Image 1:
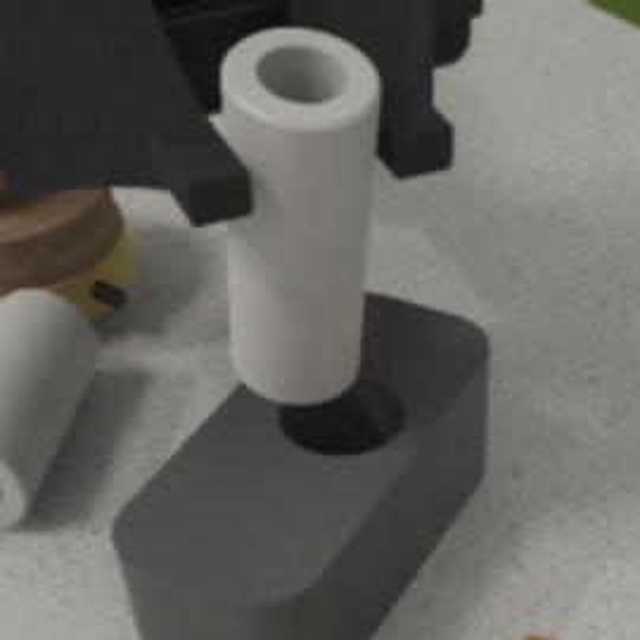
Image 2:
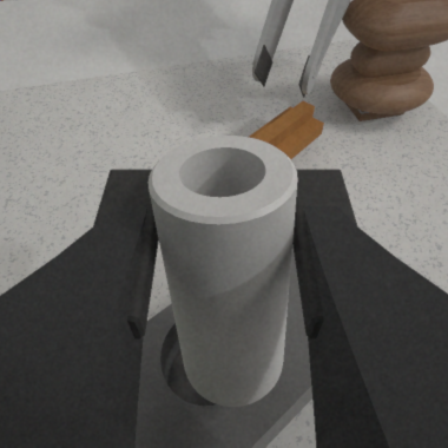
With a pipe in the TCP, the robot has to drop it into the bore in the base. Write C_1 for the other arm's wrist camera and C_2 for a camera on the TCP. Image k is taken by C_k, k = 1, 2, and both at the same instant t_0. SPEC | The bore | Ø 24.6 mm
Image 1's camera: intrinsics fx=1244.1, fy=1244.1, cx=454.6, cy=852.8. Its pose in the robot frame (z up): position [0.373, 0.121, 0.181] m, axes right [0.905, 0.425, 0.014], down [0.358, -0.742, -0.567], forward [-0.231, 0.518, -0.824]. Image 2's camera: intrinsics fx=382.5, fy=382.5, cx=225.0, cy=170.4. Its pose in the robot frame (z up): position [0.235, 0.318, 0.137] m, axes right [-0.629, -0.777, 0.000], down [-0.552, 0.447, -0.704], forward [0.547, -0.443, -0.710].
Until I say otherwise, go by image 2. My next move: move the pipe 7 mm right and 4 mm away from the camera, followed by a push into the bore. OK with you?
No. That move goes the wrong way. Tilt the pipe's rear end 2° right and 11° towards the camera, pivoting on its lower end. Move the pipe 7 mm left and 4 mm away from the camera. Then guide it straight in.
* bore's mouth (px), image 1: [342, 415]
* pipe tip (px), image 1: [295, 357]
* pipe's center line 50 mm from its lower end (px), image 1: [301, 93]
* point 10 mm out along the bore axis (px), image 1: [338, 369]
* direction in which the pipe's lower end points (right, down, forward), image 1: [-0.13, 0.44, 0.89]
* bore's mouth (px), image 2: [206, 353]
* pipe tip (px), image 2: [233, 353]
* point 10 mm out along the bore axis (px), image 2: [205, 338]
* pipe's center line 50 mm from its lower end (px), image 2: [223, 184]
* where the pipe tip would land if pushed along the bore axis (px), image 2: [232, 370]
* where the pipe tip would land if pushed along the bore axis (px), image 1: [301, 412]
